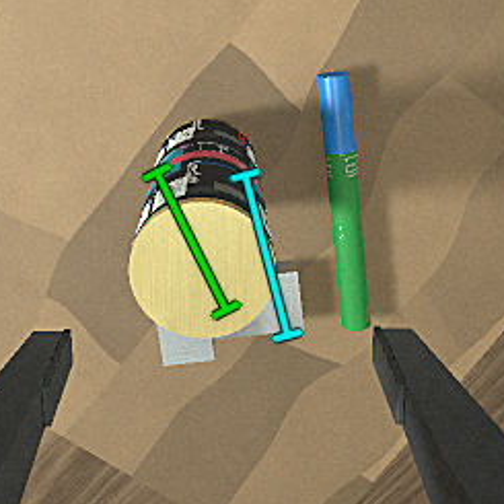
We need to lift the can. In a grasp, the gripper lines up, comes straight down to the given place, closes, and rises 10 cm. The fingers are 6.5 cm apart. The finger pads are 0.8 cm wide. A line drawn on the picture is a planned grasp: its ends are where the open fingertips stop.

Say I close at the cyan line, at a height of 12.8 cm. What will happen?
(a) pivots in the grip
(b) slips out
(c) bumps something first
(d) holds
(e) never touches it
b
